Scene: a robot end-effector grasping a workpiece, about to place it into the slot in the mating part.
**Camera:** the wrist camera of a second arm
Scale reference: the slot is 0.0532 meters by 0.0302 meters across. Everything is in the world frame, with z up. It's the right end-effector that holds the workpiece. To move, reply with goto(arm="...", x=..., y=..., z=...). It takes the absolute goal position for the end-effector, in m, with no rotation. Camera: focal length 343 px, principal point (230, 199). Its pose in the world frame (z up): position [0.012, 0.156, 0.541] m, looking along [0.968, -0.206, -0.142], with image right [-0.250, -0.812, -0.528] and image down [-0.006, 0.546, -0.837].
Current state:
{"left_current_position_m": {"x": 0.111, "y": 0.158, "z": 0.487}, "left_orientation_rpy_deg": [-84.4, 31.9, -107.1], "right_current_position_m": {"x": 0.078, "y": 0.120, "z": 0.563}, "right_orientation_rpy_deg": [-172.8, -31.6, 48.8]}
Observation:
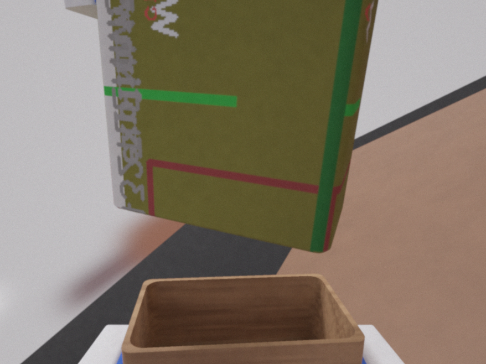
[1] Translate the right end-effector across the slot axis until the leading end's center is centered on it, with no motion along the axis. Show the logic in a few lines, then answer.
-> Now at {"x": 0.078, "y": 0.120, "z": 0.563}
Move by {"x": -0.001, "y": -0.002, "z": -0.001}
x: 0.078 - 0.001 = 0.077
y: 0.120 - 0.002 = 0.118
z: 0.563 - 0.001 = 0.562
Answer: goto(arm="right", x=0.077, y=0.118, z=0.562)

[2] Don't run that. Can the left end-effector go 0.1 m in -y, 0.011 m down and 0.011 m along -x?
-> goto(arm="left", x=0.100, y=0.058, z=0.476)
